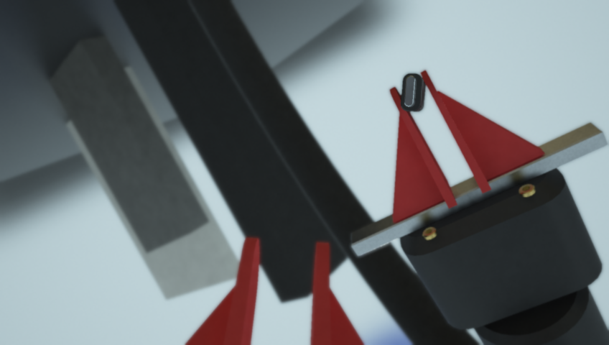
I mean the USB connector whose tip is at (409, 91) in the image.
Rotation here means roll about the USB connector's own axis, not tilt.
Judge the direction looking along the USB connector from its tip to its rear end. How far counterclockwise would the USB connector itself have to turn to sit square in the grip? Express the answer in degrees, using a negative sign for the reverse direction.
31
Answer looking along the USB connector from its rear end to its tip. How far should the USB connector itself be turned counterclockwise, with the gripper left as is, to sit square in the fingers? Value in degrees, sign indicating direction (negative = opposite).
-31
